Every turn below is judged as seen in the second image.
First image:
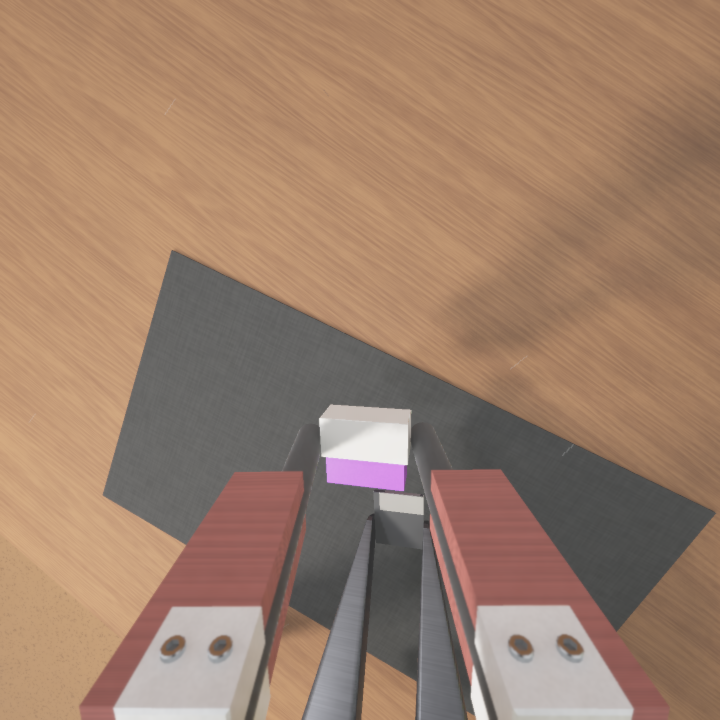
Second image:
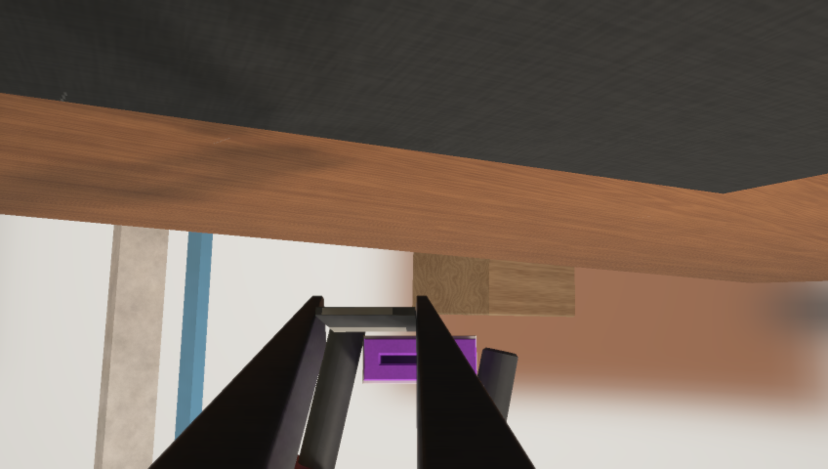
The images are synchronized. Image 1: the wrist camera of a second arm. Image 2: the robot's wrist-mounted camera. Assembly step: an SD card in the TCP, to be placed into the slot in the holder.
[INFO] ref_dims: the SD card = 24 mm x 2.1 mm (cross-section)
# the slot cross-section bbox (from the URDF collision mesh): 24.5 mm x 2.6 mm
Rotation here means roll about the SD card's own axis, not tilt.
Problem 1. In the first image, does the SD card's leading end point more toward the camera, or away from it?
toward
